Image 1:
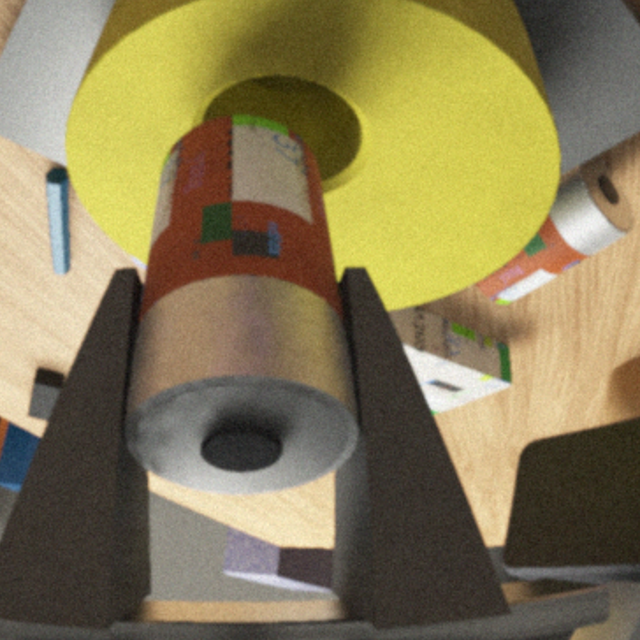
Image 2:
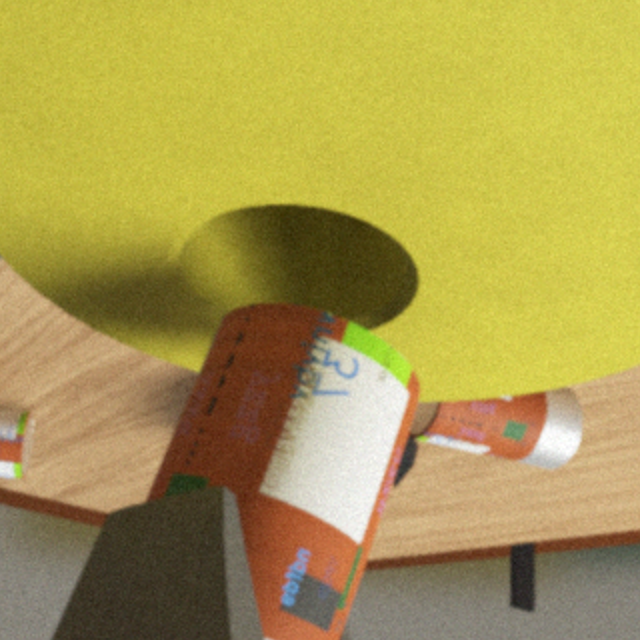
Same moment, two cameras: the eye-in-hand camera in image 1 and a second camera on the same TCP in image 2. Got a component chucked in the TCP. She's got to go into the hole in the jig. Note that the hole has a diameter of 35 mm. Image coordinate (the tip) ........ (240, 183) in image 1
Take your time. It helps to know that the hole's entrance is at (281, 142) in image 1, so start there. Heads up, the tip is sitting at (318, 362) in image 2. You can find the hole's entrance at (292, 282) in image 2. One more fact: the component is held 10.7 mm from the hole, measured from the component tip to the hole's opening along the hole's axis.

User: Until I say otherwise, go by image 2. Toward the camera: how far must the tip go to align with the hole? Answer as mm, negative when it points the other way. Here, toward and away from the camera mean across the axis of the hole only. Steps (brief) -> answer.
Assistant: Image 2: tip at (318, 362), hole at (292, 282)
Image 1: tip at (240, 183), hole at (281, 142)
Let g be the gap along the axis, d the offset away from image 2's camera, and s the offset to the right in image 2
s ≈ 4.8 mm
In image 2 it looks 12.4 mm out along the axis: 0.84 g + 0.54 d - 0.01 s = 12.4
In image 1 it looks -7.7 mm across the axis (right is positive): -0.92 d - 0.39 s = -7.7
Solving: g = 10.7 mm, d = 6.3 mm
Final answer: 6.3
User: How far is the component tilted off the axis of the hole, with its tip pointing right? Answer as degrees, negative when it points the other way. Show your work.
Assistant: Tip at (318, 362)
30 mm back along its center line: (252, 540)
If it were straight, that would be at (308, 551)
The difference has a component of 56.4 px left
At about 6.93 px/mm, that's 56.4 / 6.93 = 8.1 mm
Its back end leans asin(8.1 / 30) = 16° that way, so its tip points right
Final answer: 16
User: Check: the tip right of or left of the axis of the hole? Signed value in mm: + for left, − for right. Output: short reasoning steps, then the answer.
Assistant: Tip at (318, 362), hole at (292, 282)
Gap along the axis ≈ 10.7 mm
Pushed straight in, it lands at (321, 304)
Its miss has a component of 30.2 px right
Scale that way ≈ 6.36 px/mm
Offset = 30.2 / 6.36 = 4.7 mm
Final answer: -4.7
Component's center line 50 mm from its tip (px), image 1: (241, 383)
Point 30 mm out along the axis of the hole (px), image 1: (269, 260)
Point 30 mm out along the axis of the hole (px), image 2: (280, 465)
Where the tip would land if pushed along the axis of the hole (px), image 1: (245, 145)
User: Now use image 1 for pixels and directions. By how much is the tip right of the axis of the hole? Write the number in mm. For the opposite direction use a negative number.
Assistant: -7.6
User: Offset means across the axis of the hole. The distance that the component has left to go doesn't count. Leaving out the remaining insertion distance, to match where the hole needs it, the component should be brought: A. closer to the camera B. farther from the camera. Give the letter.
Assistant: A
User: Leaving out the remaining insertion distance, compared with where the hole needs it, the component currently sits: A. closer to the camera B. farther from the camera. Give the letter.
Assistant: B
